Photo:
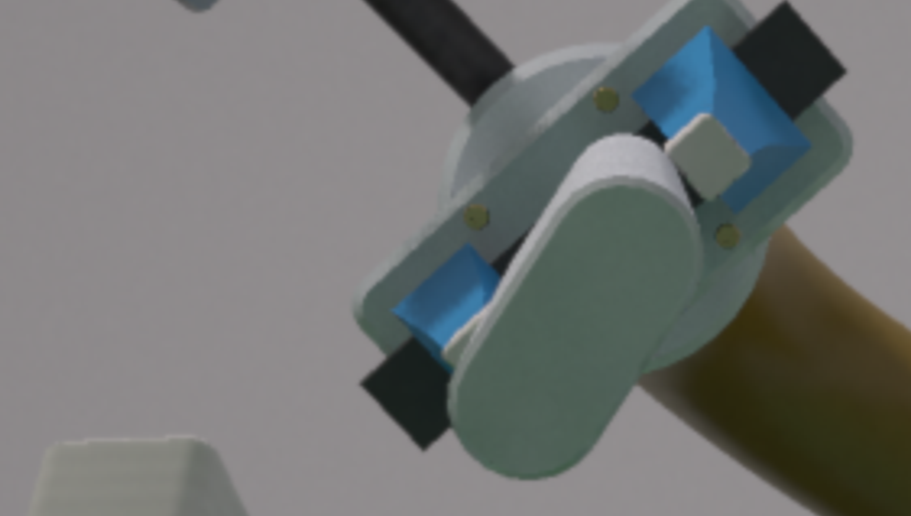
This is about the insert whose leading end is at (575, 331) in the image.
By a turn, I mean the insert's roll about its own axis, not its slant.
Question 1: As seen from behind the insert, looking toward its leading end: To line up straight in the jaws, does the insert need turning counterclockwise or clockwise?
Counterclockwise
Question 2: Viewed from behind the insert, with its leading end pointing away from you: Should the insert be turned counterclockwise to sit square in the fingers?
Yes
